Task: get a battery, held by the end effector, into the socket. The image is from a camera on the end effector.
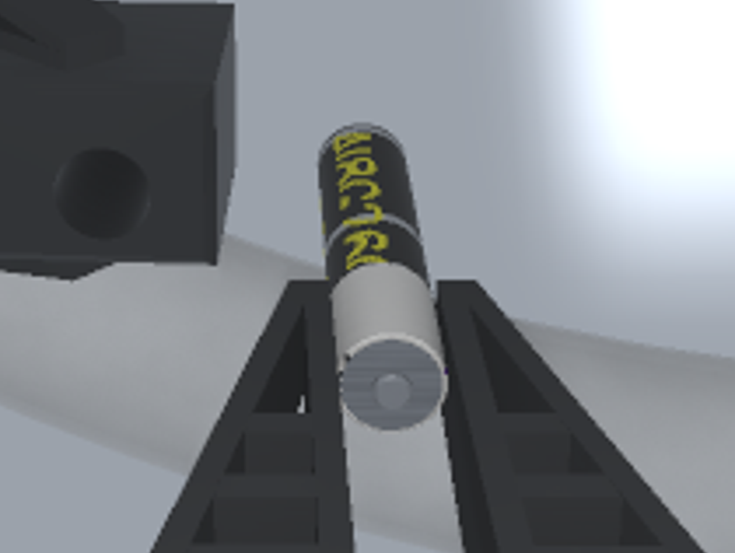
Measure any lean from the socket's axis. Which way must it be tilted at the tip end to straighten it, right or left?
right
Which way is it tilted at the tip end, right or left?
left
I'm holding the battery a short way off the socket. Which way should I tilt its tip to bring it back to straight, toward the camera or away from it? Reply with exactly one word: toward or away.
away
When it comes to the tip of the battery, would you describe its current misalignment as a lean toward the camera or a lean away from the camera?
Toward
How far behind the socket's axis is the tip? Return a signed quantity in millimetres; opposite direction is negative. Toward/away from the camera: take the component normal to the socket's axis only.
-12
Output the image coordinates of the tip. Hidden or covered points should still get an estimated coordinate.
[361, 162]
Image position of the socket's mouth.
[102, 194]
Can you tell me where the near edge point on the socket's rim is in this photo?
[109, 149]
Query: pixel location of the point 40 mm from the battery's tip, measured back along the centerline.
[388, 360]
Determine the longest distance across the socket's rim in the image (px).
98 px
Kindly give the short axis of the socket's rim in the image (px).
89 px
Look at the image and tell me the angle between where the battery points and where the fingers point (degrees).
0°
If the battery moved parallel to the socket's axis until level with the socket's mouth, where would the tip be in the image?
[361, 155]
